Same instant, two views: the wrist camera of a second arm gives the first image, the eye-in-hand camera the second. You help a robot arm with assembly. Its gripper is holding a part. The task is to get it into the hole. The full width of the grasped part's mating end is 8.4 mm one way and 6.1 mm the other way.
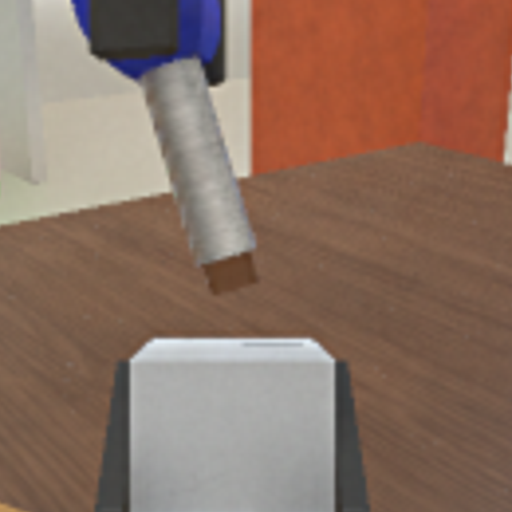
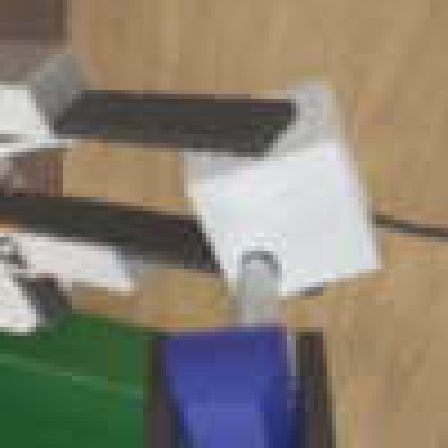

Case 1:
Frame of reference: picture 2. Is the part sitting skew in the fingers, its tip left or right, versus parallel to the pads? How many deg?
6° right
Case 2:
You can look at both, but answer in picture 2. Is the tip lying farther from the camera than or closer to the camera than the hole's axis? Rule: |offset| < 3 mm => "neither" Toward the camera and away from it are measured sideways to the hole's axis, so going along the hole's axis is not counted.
closer
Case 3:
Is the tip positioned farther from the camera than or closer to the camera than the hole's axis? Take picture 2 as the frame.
closer
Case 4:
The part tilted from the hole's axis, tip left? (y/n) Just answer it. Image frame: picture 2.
no
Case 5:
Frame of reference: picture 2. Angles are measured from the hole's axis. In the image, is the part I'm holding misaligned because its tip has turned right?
Yes
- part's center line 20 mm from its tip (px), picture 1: (201, 175)
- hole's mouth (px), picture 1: (273, 345)
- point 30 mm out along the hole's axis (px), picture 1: (273, 164)
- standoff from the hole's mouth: 9.3 mm
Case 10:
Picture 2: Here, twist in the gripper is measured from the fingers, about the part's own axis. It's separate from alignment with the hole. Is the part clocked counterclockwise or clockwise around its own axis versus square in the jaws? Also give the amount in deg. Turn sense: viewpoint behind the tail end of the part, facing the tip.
7° counterclockwise
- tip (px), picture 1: (236, 289)
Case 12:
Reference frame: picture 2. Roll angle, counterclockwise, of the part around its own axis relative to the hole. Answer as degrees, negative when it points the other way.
-10
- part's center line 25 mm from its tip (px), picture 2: (249, 328)
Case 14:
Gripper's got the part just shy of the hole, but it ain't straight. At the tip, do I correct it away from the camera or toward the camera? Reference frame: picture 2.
Toward
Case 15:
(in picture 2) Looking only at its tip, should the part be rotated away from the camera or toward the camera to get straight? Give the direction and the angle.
Toward the camera, 16°
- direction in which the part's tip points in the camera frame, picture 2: [0.14, -0.38, 0.91]
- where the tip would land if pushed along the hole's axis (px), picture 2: (259, 244)
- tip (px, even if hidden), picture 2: (260, 273)
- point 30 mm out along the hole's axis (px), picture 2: (265, 372)
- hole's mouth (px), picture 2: (260, 269)
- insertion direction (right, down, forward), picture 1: [0.00, 1.00, 0.00]
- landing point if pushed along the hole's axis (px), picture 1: (236, 344)
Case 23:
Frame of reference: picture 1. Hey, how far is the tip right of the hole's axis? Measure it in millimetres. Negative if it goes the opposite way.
-6.3
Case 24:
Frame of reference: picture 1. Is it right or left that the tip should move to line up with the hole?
right
